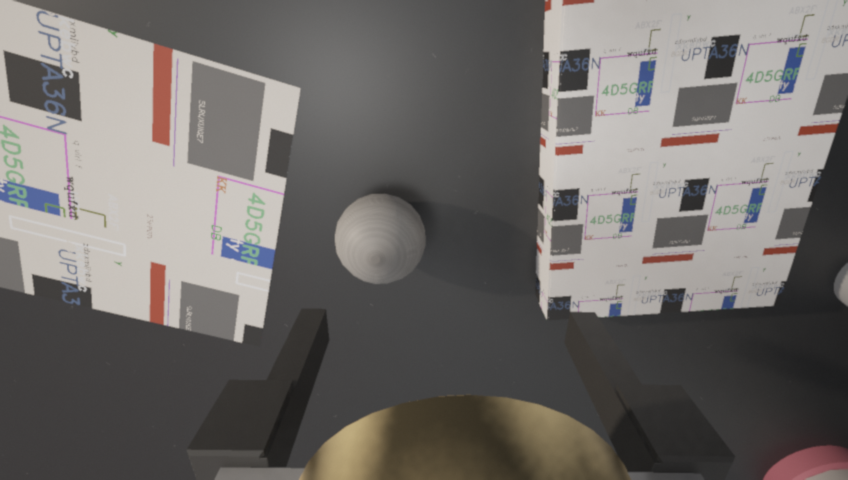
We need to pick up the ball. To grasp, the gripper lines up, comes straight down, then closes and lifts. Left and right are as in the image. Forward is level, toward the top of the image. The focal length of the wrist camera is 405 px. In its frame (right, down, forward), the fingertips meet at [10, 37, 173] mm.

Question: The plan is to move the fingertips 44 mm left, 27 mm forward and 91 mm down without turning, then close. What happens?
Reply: A finger catches its edge, and pushes it aside.

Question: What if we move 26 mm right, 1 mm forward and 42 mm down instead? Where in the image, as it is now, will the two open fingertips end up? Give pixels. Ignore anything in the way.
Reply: [396, 273] and [593, 275]

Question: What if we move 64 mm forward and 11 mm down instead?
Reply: [318, 171] and [582, 174]

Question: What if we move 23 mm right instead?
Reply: [381, 324] and [620, 327]

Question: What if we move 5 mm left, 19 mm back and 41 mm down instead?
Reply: [340, 306] and [529, 308]

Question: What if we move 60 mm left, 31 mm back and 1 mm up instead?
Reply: [203, 382] and [426, 384]

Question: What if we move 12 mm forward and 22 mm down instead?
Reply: [336, 273] and [555, 276]

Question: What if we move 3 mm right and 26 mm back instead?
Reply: [339, 370] and [564, 373]

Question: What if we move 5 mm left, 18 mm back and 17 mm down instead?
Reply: [328, 334] and [539, 336]
